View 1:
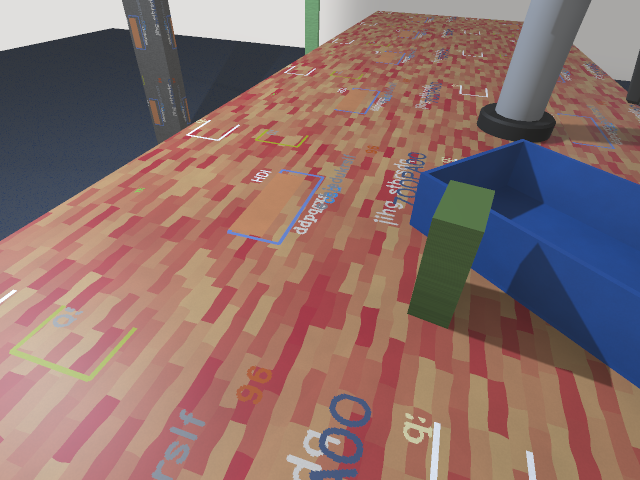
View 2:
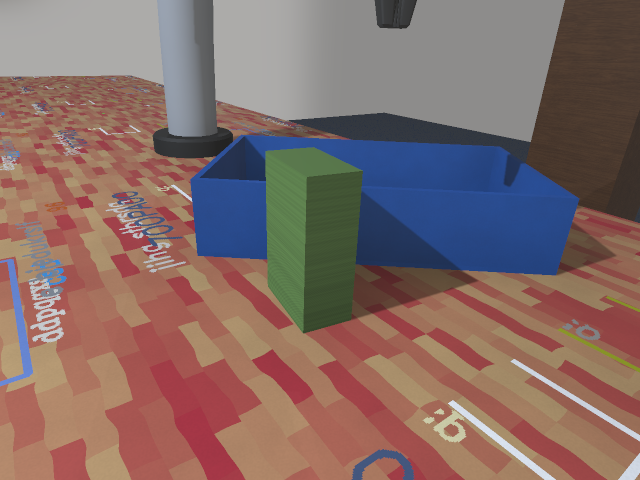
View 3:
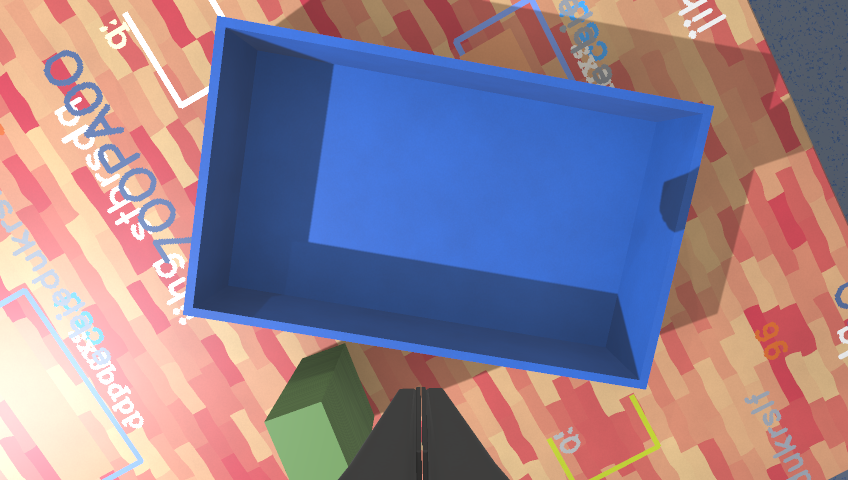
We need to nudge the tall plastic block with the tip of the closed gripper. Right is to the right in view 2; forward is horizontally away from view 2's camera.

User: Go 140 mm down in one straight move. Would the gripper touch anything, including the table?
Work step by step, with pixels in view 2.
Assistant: Path of the gripper's tip: [392, 28] to [369, 275]
Height above the table: 127 mm to -14 mm
After 97 mm, a finger hits the tray at [365, 185].
Answer: Yes
